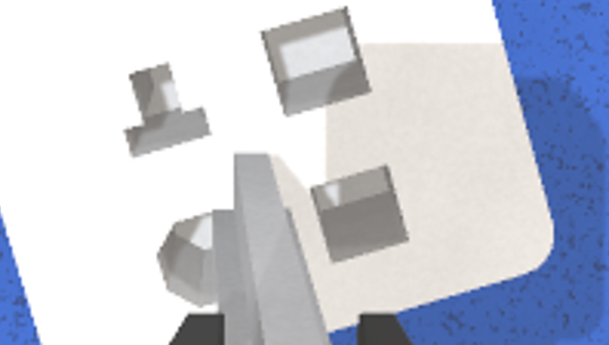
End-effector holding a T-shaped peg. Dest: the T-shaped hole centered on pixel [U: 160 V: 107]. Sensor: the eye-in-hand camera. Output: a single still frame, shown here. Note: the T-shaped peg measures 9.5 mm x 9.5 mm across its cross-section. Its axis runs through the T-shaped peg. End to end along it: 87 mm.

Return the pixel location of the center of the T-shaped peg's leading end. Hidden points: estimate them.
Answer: (251, 191)
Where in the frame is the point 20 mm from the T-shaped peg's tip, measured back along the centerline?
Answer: (261, 243)
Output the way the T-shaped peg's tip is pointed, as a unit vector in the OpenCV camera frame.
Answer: [-0.08, 0.00, 1.00]
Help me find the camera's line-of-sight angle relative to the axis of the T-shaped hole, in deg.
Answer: 15
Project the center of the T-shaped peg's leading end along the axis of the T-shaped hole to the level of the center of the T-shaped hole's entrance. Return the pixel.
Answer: (250, 166)
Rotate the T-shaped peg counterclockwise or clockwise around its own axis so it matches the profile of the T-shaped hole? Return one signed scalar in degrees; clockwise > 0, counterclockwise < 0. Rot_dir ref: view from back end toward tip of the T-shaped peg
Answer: -16
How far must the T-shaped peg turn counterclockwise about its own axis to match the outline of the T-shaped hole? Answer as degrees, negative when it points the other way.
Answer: 16
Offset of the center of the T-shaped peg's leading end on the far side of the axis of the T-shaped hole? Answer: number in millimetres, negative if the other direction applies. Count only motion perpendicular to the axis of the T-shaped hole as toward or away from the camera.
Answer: 6.6
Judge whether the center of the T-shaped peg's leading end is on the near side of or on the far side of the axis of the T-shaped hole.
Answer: far side
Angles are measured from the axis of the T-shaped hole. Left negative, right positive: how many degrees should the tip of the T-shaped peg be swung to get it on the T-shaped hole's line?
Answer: 2°
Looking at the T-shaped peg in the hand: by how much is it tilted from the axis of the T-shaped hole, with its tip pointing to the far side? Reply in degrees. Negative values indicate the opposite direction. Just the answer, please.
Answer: 3
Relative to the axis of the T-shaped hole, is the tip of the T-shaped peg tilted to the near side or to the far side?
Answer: far side
